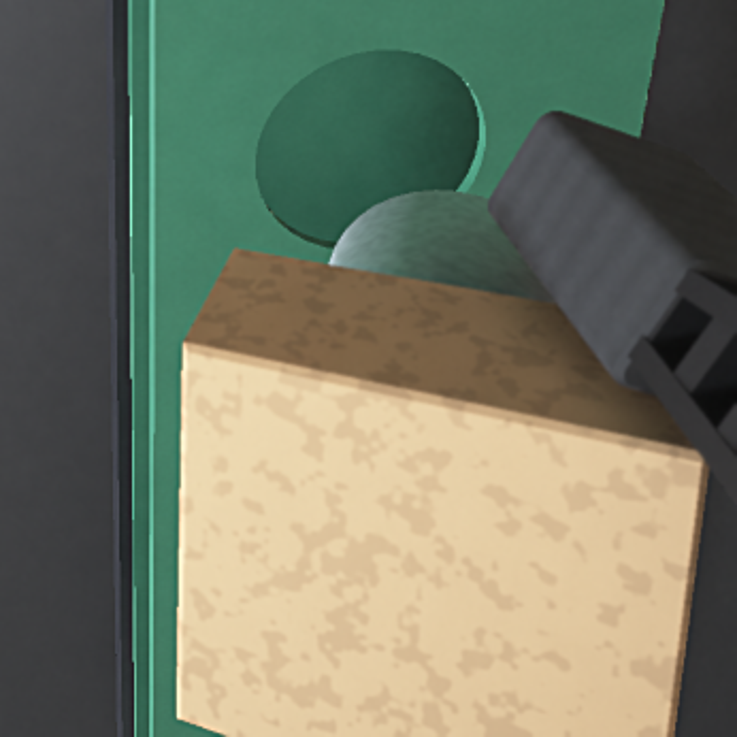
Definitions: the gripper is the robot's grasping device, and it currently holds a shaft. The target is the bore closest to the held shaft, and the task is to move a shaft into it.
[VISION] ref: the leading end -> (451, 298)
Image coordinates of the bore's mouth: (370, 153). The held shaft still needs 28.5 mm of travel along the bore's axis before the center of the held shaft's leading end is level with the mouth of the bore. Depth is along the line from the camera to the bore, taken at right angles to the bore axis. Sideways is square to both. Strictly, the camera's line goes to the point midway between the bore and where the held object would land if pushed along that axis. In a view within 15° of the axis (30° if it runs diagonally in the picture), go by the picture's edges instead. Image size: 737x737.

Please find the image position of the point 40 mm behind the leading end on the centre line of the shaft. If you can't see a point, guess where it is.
(420, 523)
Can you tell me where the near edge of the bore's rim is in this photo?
(315, 70)
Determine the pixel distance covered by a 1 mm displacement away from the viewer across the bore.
6.3
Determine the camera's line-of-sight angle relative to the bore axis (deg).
37°
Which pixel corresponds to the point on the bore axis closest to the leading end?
(460, 287)
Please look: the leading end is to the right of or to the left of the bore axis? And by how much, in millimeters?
left, 1.4 mm
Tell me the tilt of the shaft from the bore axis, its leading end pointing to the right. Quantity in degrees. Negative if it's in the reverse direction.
17
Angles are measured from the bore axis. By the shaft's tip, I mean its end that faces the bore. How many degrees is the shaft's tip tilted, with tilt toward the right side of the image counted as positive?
17°
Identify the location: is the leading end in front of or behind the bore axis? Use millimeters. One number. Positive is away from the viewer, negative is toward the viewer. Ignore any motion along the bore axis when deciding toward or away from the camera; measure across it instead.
0.7
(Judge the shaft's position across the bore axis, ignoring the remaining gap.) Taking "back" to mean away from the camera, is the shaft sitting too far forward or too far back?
too far back
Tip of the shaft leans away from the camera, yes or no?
Yes
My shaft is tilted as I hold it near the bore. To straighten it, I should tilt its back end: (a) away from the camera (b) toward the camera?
a
